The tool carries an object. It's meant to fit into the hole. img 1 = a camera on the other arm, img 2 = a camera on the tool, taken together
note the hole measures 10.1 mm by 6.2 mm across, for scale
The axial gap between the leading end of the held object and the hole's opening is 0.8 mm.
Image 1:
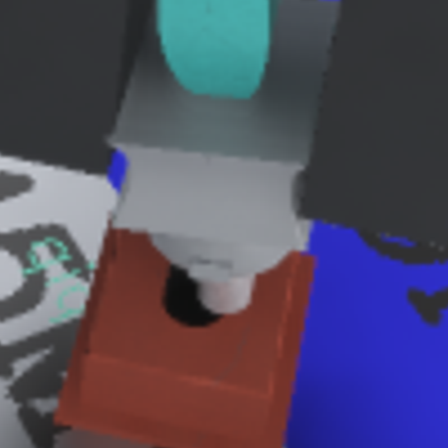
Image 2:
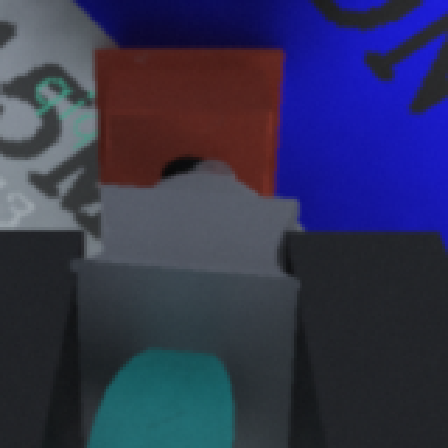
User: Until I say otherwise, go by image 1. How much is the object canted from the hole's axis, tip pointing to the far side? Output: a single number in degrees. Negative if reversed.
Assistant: -8
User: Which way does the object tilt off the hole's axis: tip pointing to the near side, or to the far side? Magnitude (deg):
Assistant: 8° to the near side
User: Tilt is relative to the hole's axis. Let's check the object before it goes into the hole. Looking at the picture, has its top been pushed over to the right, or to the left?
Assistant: Left
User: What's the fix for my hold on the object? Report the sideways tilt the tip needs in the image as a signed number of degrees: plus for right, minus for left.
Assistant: -7°
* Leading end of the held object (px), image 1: [227, 282]
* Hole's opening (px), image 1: [198, 284]
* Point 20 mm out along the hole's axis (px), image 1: [218, 152]
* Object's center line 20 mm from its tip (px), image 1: [227, 125]
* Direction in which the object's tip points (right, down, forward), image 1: [0.08, 0.79, 0.60]
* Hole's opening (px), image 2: [188, 192]
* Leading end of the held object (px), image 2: [213, 193]
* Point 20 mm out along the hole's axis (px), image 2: [189, 347]
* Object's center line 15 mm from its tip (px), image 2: [198, 287]
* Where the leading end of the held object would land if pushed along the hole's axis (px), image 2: [213, 188]
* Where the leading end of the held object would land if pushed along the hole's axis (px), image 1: [227, 286]
